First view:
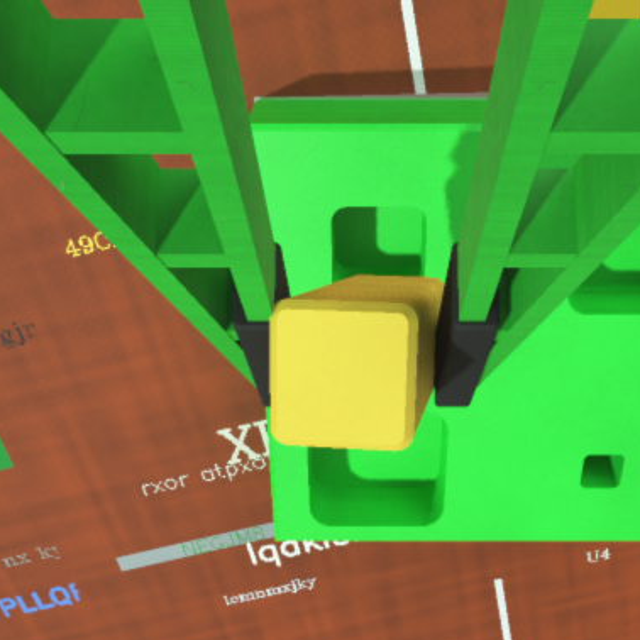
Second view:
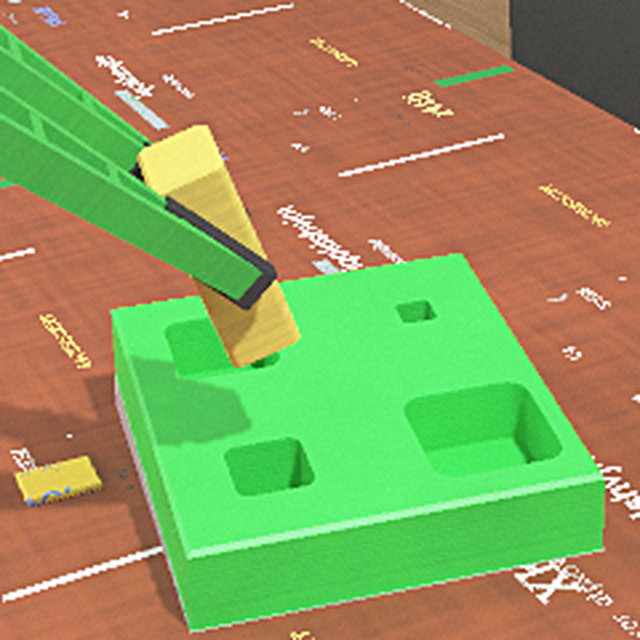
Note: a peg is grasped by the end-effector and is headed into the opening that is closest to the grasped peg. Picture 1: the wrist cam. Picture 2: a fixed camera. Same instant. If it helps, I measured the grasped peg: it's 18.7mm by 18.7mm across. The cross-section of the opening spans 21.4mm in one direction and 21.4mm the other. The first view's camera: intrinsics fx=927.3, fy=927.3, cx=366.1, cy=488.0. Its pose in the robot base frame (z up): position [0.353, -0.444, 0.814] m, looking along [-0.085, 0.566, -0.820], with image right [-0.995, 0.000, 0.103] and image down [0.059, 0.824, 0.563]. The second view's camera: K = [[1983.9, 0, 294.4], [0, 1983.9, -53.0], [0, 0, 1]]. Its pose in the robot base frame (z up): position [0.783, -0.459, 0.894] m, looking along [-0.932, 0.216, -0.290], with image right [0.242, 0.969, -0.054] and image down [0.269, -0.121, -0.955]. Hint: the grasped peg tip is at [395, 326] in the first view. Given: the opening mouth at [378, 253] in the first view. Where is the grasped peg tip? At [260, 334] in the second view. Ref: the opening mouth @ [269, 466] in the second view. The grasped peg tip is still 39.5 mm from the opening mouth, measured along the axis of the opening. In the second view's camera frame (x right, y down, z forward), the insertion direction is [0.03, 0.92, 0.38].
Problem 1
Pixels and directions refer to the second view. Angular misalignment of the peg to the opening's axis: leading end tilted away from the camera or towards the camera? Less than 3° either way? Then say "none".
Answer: away
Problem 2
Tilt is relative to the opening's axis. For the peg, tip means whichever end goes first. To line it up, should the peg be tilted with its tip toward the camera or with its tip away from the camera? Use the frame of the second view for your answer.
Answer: Tilt it 12° with its tip toward the camera.
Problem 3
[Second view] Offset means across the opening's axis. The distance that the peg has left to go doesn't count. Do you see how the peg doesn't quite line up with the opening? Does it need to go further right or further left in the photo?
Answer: It needs to go further right.
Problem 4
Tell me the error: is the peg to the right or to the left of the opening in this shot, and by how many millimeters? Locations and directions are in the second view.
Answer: To the left, 0.9 millimeters
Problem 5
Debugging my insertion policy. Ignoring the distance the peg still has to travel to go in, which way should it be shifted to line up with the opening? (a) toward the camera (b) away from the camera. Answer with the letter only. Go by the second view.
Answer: a
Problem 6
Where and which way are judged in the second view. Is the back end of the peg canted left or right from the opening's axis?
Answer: left
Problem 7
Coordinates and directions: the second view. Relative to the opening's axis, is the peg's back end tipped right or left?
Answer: left
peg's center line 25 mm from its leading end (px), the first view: [379, 341]
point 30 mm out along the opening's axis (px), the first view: [380, 307]
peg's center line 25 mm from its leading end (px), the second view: [229, 267]
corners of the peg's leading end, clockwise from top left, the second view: [223, 326], [281, 300], [298, 341], [239, 368]
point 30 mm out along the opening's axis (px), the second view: [265, 370]
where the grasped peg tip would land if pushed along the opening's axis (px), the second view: [265, 460]
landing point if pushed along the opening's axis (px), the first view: [390, 252]
